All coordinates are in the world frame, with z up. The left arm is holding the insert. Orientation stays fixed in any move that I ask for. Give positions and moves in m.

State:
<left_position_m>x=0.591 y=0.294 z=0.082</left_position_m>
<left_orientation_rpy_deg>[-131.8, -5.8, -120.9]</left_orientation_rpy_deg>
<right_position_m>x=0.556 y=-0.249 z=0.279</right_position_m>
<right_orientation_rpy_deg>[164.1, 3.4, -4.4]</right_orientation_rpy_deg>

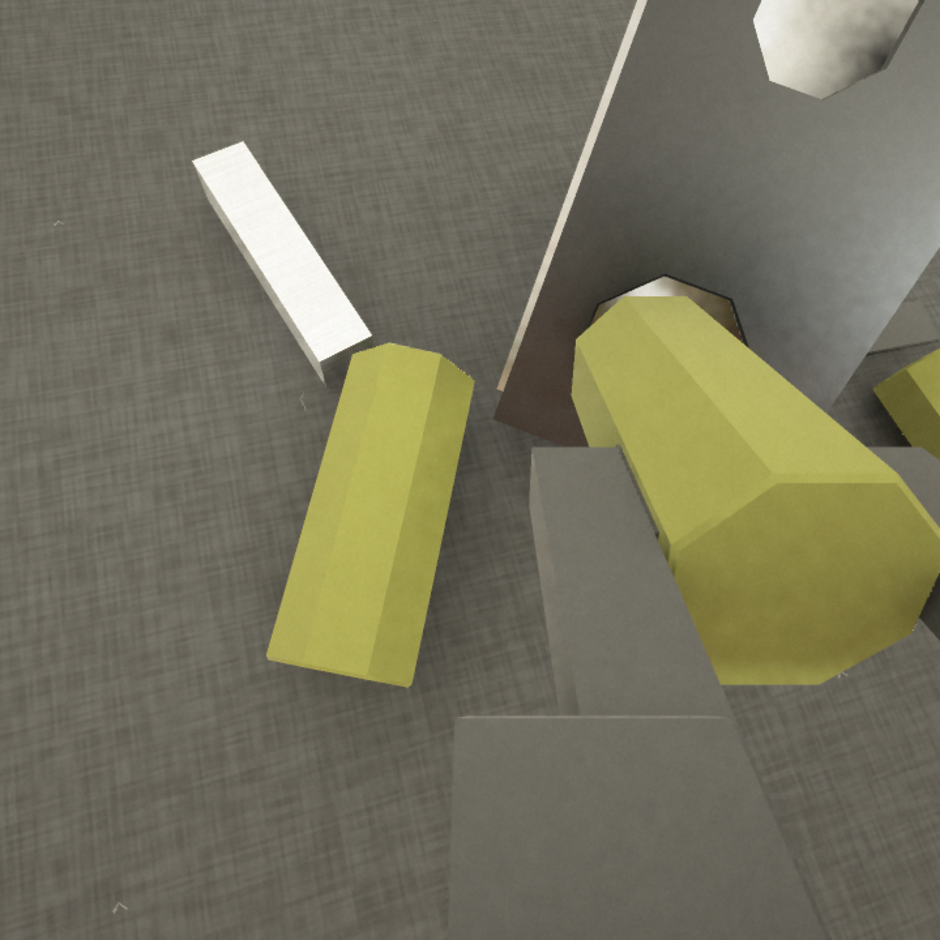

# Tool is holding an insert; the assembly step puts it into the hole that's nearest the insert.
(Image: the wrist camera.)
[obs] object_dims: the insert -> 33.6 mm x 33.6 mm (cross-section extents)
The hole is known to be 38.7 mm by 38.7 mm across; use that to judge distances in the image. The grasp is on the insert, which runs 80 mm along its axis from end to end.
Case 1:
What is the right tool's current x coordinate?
0.556 m
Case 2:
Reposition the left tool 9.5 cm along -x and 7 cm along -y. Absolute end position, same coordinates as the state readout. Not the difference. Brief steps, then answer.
Now at x=0.591 y=0.294 z=0.082
Move by x=-0.095 y=-0.070 z=0.000
x: 0.591 - 0.095 = 0.496
y: 0.294 - 0.070 = 0.224
z: 0.082 + 0.000 = 0.082
=> x=0.496 y=0.224 z=0.082
